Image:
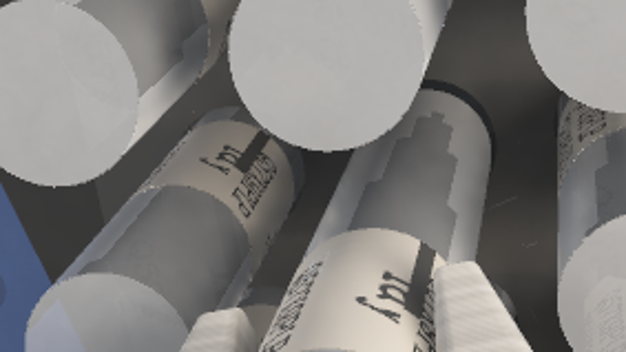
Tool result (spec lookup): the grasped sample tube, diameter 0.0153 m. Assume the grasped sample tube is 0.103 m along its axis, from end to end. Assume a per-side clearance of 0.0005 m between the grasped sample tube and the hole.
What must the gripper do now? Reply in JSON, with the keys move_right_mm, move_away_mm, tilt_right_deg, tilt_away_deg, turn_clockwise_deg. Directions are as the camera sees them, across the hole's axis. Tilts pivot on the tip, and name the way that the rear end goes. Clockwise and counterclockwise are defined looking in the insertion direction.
{"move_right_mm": 0.0, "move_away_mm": -0.1, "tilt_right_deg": 0, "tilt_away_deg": 0, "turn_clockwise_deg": 0}
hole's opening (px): (426, 148)
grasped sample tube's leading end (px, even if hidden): (425, 152)
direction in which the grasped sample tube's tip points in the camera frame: [0.18, -0.41, 0.90]
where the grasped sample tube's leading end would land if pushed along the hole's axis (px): (427, 148)
